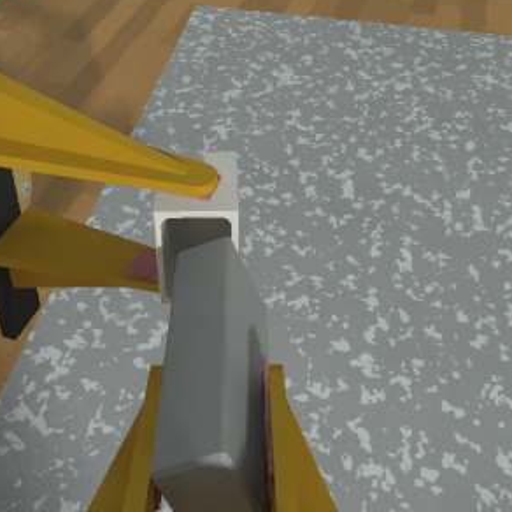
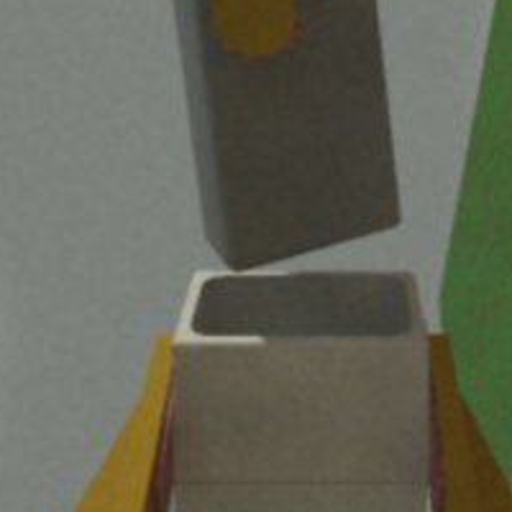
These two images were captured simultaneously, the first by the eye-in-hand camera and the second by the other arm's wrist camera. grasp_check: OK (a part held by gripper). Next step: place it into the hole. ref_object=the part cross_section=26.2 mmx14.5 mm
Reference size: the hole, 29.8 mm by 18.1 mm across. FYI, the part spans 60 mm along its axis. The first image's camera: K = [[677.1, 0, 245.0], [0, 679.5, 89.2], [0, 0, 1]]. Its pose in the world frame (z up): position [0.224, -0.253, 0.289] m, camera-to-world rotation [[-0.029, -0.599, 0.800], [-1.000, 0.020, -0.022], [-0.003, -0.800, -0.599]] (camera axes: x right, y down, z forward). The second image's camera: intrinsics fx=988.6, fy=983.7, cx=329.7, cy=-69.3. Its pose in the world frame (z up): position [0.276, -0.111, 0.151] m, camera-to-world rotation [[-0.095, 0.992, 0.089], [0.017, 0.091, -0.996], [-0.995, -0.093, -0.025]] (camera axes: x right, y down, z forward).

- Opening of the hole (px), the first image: [197, 260]
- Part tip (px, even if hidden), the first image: [223, 281]
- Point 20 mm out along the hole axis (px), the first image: [194, 322]
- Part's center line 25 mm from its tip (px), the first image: [220, 357]
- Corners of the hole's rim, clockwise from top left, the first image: [160, 217], [231, 217], [231, 299], [165, 300]
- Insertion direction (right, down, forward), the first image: [-0.03, -0.52, 0.85]
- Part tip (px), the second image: [303, 234]
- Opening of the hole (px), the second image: [302, 303]
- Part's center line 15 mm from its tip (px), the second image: [290, 135]
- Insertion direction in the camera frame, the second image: [0.00, 1.00, 0.09]
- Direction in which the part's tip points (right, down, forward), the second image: [0.12, 0.99, 0.11]
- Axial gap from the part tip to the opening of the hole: 7 mm
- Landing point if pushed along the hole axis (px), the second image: [303, 282]
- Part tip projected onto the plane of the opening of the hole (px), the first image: [223, 259]

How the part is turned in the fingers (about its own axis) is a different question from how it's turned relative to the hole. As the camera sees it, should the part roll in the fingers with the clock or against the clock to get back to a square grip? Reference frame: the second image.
with the clock

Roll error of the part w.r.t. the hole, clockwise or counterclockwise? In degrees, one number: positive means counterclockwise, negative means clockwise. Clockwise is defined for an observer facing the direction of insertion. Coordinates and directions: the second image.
22.5

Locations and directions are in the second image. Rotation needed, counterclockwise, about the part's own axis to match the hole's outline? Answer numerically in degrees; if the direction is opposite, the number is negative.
-22.5

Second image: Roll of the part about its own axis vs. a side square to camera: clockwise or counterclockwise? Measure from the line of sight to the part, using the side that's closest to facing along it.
Counterclockwise

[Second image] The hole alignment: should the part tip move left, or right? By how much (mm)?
0 mm

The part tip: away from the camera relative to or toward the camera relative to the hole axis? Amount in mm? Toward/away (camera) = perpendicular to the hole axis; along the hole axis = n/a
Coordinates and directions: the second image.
7 mm away

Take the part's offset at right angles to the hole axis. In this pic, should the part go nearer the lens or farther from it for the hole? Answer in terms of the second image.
Nearer
